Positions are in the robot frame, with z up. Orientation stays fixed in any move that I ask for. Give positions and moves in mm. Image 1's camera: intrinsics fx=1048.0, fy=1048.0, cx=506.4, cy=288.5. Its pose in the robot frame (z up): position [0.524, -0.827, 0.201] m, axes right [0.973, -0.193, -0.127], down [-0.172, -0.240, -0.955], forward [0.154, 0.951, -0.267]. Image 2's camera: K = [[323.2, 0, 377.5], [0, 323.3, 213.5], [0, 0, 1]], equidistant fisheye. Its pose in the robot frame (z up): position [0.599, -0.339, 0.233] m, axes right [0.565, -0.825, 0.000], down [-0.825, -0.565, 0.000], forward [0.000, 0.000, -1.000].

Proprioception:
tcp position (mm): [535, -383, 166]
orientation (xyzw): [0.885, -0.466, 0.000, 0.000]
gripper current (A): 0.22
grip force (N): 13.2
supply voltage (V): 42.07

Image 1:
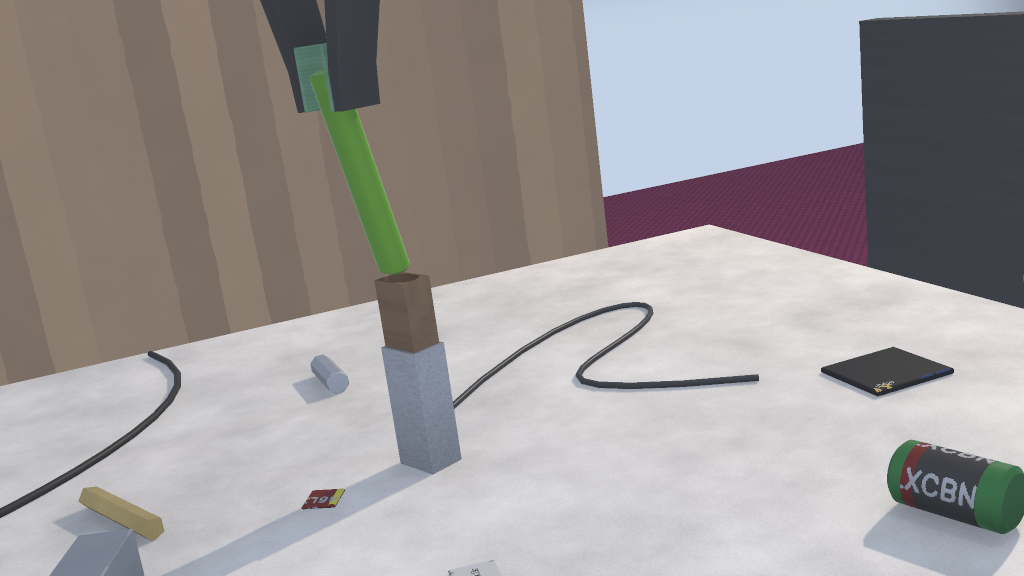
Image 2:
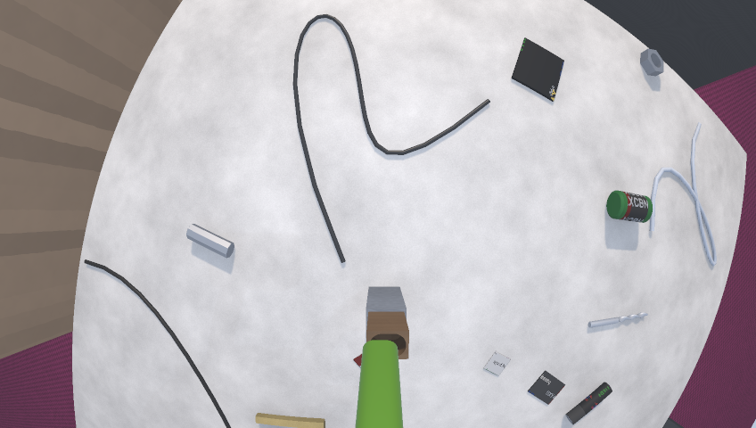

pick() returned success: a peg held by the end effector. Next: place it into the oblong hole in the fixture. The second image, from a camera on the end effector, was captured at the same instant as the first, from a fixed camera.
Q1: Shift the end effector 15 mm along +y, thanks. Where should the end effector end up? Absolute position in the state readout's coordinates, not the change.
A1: [535, -368, 166]
